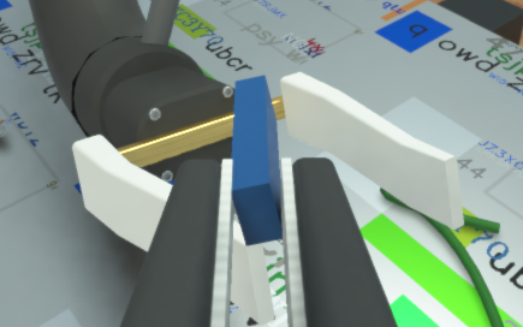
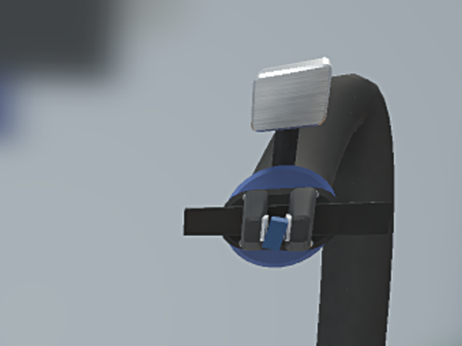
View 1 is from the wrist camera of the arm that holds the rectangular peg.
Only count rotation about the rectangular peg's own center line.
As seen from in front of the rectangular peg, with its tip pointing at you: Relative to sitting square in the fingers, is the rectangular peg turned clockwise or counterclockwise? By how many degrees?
Clockwise, 13 degrees
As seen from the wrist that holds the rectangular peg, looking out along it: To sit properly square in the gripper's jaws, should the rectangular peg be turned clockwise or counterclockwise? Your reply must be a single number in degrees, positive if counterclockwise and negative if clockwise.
-13
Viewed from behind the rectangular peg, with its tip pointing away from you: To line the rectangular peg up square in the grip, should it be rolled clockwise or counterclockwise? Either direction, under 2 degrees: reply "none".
Clockwise
